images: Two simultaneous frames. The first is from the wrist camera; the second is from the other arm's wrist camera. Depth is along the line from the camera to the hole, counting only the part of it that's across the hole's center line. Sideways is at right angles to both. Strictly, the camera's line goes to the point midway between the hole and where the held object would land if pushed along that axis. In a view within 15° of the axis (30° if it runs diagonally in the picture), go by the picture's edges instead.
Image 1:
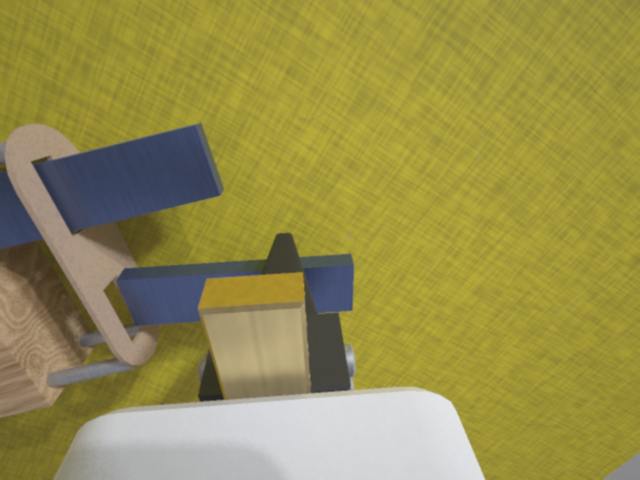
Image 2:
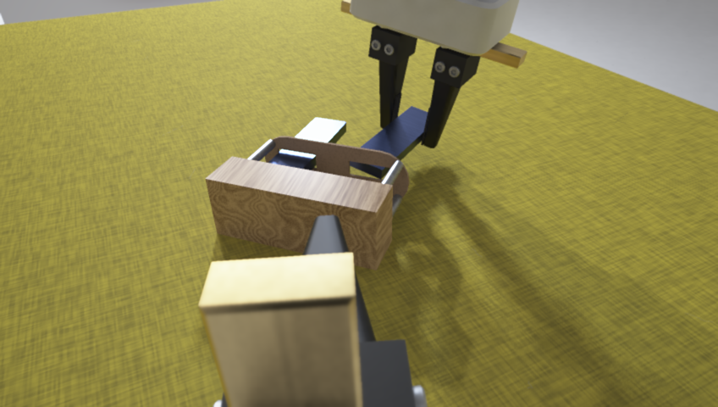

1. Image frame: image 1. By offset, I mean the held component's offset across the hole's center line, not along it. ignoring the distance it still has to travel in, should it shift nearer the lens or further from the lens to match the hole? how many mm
further from the lens, 1.0 mm

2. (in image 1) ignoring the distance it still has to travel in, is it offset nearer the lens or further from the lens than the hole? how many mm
nearer the lens, 1.0 mm

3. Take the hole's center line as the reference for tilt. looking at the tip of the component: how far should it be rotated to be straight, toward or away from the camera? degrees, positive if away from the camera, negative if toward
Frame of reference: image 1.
+4.4°

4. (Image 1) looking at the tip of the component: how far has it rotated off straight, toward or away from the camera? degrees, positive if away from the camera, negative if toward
-4.4°

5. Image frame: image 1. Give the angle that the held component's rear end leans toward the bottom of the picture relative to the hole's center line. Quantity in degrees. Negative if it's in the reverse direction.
9.3

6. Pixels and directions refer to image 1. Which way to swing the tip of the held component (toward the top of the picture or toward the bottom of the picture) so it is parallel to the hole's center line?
down

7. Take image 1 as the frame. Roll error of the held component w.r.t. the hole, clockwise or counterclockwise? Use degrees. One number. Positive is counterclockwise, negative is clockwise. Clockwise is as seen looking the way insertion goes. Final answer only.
8.9

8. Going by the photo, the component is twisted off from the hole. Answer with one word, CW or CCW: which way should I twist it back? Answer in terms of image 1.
CW
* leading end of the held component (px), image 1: (129, 297)
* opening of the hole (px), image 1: (124, 311)
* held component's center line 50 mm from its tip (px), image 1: (279, 287)
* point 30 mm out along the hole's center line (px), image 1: (210, 291)
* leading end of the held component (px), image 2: (364, 167)
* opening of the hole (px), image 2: (369, 170)
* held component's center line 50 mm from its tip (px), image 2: (407, 130)
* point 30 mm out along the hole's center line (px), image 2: (387, 144)
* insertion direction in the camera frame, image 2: [-0.34, 0.52, -0.78]
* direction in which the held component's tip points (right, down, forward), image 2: [-0.50, 0.49, -0.71]
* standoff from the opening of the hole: 3.1 mm
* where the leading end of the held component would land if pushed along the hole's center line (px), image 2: (362, 170)
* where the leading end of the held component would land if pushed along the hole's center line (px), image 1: (120, 299)

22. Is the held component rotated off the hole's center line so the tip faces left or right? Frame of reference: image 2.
left

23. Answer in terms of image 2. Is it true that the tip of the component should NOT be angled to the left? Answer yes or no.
yes
